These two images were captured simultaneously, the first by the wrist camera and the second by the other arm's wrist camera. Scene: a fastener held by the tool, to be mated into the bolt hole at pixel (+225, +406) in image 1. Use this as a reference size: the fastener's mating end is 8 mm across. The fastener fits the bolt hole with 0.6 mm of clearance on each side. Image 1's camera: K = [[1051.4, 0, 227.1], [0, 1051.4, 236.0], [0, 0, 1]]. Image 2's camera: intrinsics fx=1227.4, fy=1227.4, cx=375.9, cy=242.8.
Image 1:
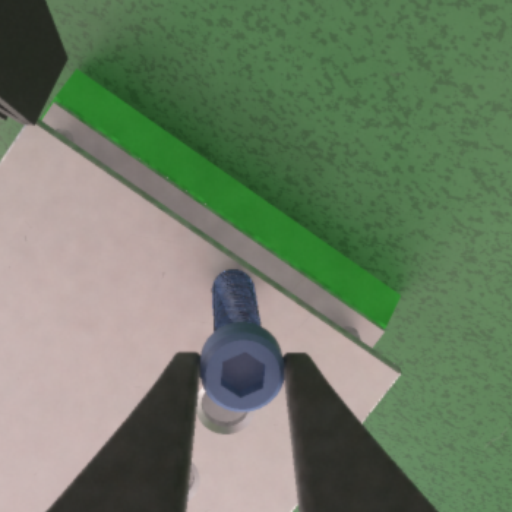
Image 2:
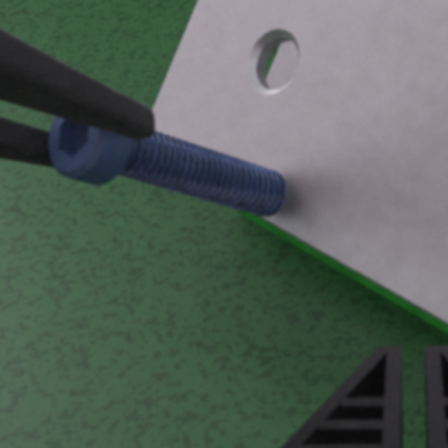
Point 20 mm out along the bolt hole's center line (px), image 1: (224, 451)
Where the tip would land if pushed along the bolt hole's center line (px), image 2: (275, 195)
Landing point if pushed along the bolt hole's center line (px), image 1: (233, 286)
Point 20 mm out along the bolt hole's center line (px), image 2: (191, 26)
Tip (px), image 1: (233, 288)
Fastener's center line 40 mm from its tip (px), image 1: (242, 373)
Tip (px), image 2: (270, 194)
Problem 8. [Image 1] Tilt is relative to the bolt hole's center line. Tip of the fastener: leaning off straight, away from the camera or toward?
Toward
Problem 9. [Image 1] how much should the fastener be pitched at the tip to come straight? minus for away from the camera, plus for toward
-2°
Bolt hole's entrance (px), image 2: (272, 61)
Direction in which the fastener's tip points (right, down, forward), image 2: [0.60, 0.18, 0.78]
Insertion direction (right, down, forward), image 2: [0.57, 0.15, 0.81]
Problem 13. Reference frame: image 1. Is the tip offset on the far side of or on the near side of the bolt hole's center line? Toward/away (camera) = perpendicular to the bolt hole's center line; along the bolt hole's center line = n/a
Near side
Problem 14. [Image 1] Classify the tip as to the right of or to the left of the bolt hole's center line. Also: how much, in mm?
Right, 0.8 mm
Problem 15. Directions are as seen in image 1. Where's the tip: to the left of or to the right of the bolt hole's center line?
Right
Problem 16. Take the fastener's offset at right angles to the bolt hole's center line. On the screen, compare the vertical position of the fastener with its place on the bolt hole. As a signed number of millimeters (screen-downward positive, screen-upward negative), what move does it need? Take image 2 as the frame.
-20.9 mm
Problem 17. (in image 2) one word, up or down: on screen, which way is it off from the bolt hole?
down
